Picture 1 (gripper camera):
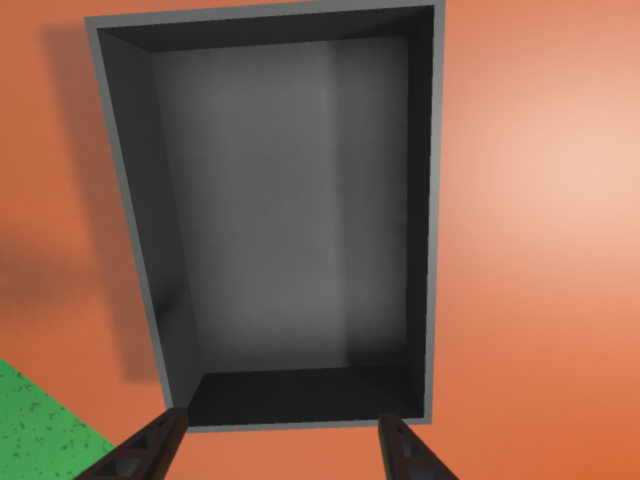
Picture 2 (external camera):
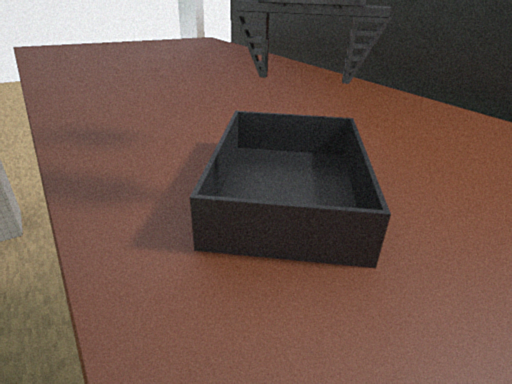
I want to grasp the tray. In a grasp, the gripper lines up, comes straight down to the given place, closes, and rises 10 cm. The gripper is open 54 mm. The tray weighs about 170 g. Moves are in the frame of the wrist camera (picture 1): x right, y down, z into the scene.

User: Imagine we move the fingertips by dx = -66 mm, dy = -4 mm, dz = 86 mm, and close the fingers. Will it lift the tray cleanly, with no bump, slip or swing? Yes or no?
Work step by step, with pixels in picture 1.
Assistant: Open fingertips: (118, 330) and (223, 332)
Their height above the table: 31 mm
Way in: clear.
The fingers overlap it by 16 mm from their tips.
Width at the pads: 4 mm
Once gripped, the pads press on it head-on.
Weight: about 170 g
Center of mass: (290, 232), 78 mm horizontally from the middle of where it's gripped
The pads can hold that.
Answer: Yes
